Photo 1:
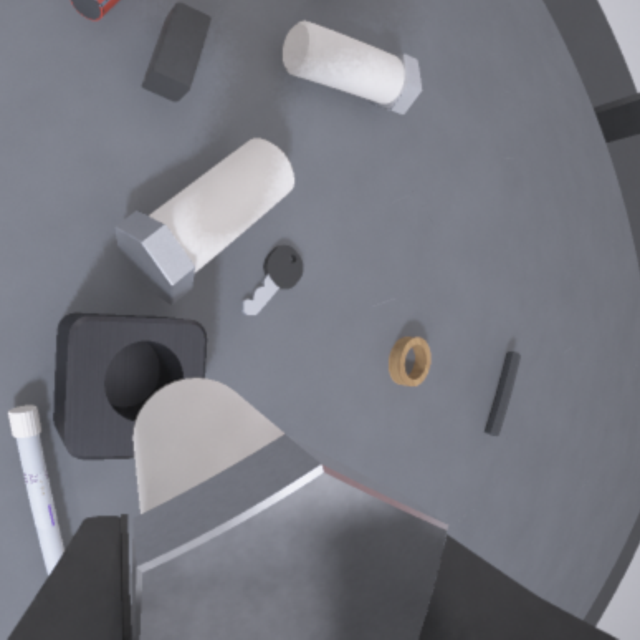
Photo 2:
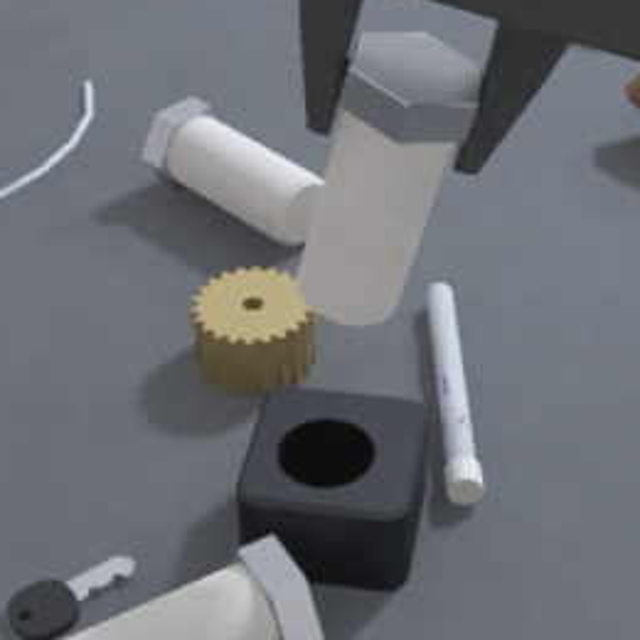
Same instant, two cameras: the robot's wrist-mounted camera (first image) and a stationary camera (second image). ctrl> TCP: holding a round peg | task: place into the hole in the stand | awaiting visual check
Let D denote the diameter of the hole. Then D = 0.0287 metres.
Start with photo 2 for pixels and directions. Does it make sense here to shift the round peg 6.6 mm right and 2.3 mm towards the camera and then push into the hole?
No. That move goes the wrong way. Swing the round peg's back end 15° left, pivoting on its leading end. Shift the round peg 6.6 mm left and 2.3 mm towards the camera. Then guide it straight in.
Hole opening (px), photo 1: [145, 382]
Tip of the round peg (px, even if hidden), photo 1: [193, 434]
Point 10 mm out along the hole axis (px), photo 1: [154, 387]
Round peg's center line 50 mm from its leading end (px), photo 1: [244, 531]
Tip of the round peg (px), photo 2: [345, 295]
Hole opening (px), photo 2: [325, 452]
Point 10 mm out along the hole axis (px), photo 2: [325, 427]
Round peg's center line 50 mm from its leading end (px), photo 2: [392, 146]
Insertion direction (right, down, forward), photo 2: [0.02, 0.80, 0.60]
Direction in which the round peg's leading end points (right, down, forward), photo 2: [-0.24, 0.77, 0.60]
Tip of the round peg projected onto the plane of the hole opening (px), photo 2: [348, 446]
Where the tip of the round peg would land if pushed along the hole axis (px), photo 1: [127, 392]
